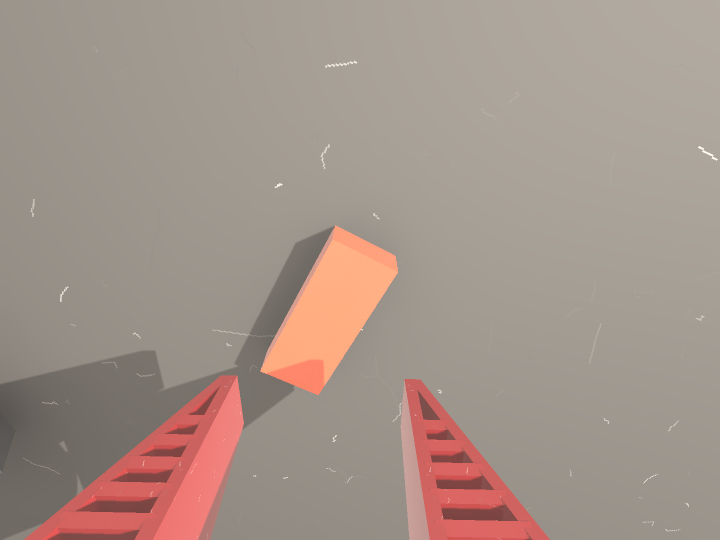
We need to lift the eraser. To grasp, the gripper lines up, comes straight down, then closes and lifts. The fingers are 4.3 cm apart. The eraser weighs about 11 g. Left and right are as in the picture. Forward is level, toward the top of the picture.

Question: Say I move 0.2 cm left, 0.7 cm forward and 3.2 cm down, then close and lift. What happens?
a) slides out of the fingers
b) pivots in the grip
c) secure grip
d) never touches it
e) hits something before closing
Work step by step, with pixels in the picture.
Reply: Open fingertips: [258, 314] and [390, 316]
Their height above the table: 0.6 cm
Way in: clear.
The fingers overlap it by 0.6 cm from their tips.
Width at the pads: 3.2 cm
Once gripped, the pads press on it head-on.
Weight: about 11 g
Center of mass: [326, 314], 0.0 cm horizontally from the middle of where it's gripped
The pads can hold that.
Answer: c

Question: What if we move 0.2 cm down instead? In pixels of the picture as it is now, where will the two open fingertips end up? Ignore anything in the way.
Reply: [242, 396] and [401, 399]
